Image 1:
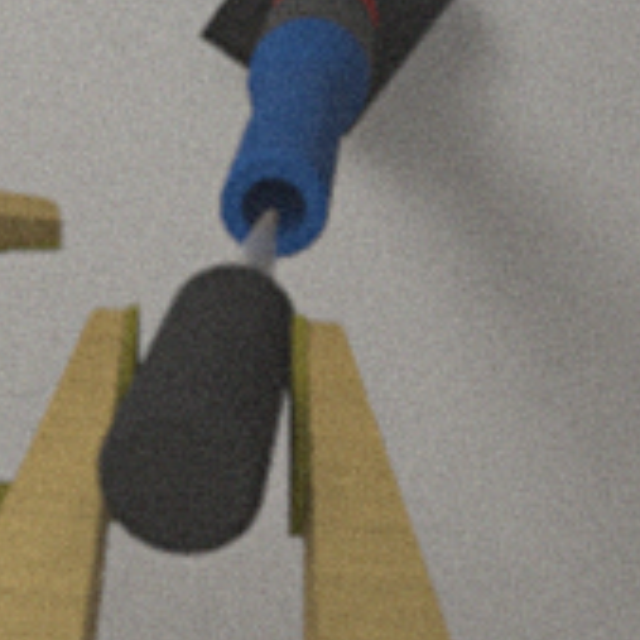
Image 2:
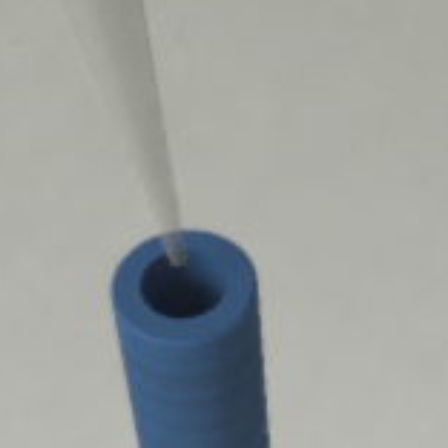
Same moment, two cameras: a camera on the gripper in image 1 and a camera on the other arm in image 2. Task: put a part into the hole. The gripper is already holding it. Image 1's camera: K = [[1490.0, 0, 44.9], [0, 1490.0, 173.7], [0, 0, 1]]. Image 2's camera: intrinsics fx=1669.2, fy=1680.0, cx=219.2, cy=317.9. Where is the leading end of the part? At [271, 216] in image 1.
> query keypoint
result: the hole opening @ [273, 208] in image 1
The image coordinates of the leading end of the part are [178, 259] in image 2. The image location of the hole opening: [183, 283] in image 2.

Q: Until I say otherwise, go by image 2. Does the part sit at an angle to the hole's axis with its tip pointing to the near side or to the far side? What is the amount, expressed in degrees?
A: Near side, 2°
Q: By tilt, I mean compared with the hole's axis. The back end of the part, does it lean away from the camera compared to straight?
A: Yes
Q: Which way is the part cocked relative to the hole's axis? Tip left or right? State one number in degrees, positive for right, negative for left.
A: 6
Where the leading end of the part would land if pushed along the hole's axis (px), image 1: [273, 207]
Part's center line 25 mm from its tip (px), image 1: [251, 274]
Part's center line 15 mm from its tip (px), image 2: [144, 140]
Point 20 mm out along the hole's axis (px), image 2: [163, 126]
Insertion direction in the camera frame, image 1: [0.23, -0.31, 0.92]
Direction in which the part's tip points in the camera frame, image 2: [0.17, 0.61, 0.77]
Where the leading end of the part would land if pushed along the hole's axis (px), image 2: [181, 283]
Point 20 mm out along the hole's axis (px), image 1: [257, 270]
